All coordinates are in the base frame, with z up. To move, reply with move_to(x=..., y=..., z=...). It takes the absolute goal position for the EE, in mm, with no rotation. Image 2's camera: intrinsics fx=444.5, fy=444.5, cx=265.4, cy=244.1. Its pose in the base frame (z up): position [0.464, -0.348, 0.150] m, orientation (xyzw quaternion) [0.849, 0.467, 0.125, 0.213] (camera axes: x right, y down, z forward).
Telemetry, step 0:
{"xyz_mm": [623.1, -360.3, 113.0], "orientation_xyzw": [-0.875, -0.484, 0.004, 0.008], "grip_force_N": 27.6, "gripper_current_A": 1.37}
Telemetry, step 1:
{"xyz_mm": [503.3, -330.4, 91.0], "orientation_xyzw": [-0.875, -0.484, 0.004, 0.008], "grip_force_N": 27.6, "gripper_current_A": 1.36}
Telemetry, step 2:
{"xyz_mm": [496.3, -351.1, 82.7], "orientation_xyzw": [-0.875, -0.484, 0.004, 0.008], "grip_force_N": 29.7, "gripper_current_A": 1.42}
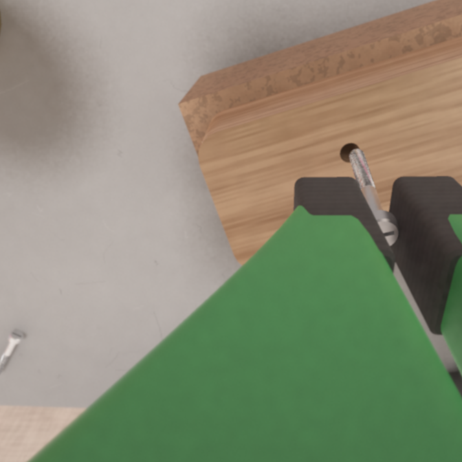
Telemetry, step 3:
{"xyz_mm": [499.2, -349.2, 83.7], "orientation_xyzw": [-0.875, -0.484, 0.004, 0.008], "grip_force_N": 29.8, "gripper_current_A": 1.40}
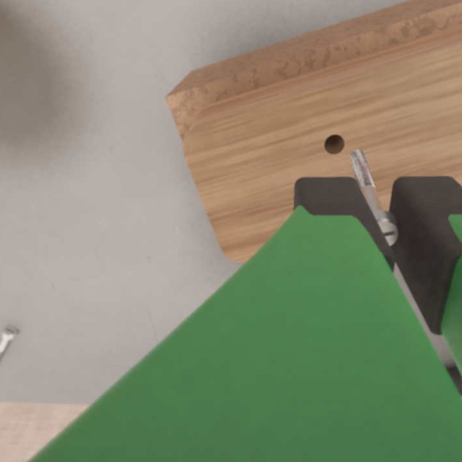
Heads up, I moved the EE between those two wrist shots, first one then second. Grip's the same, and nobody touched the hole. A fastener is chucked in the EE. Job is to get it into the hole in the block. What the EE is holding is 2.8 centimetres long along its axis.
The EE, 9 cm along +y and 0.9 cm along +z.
move_to(x=499.2, y=-259.2, z=92.7)
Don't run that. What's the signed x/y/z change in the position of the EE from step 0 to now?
[-123.9, 11.1, -29.3]
